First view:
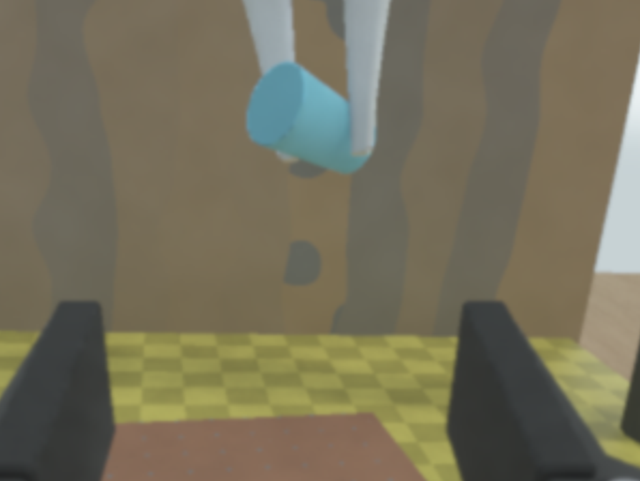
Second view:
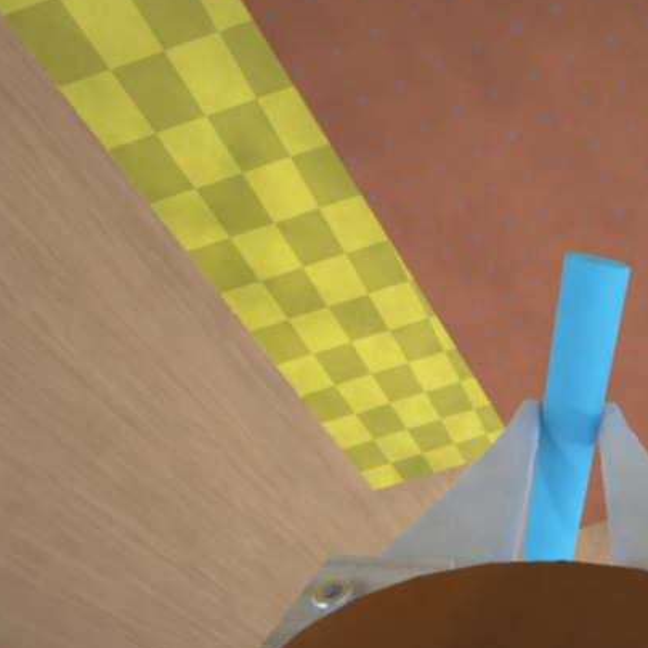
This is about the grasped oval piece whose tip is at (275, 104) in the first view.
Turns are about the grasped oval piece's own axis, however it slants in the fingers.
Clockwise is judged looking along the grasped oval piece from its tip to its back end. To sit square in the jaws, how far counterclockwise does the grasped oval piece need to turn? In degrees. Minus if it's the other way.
+31

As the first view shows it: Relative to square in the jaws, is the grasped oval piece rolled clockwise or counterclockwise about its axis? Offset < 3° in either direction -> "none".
clockwise

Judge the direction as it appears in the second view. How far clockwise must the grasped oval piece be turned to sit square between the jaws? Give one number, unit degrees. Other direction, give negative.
+31
